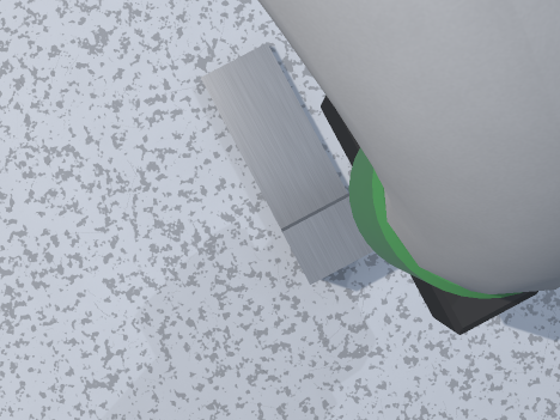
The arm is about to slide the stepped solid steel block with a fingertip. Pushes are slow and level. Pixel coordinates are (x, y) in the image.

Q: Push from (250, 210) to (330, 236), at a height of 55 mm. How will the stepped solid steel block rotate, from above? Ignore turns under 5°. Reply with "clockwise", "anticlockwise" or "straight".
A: anticlockwise
